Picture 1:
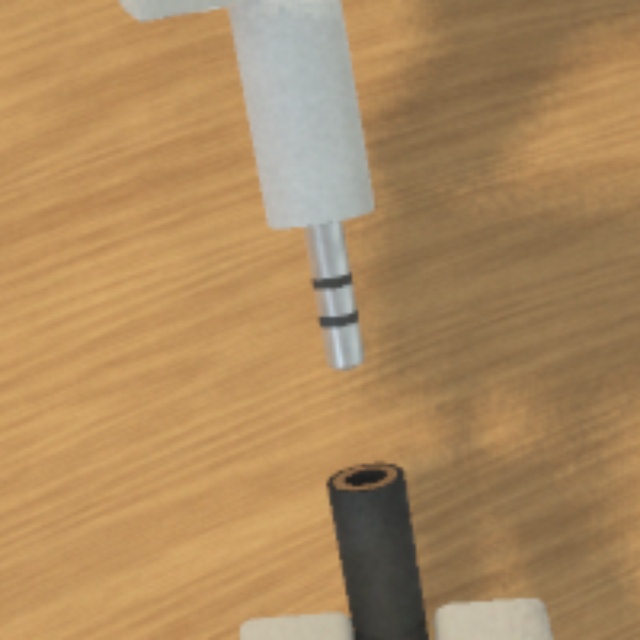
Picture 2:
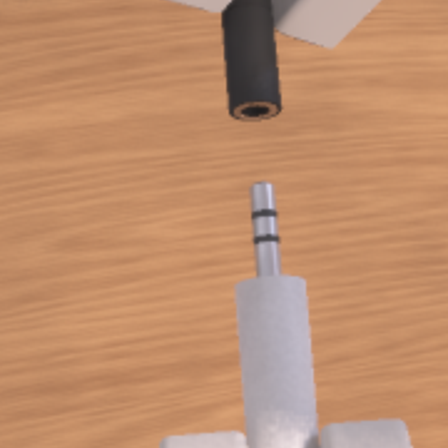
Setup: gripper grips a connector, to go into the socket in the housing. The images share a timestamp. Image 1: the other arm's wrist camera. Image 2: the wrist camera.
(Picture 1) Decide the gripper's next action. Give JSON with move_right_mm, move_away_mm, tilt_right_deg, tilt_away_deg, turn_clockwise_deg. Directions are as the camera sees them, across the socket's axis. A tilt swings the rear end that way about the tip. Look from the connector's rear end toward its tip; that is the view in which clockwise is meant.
{"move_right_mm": 0.0, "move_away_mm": 0.0, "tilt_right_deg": 0, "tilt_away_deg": 0, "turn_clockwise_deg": 0}
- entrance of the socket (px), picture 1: (365, 477)
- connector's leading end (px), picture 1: (346, 366)
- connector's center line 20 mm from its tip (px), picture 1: (309, 149)
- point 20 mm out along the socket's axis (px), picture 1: (330, 270)
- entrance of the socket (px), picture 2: (255, 110)
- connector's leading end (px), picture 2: (261, 184)
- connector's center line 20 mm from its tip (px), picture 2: (273, 328)
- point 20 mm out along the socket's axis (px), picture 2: (267, 247)
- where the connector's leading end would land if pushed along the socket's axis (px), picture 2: (255, 110)
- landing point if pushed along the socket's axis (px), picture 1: (365, 477)
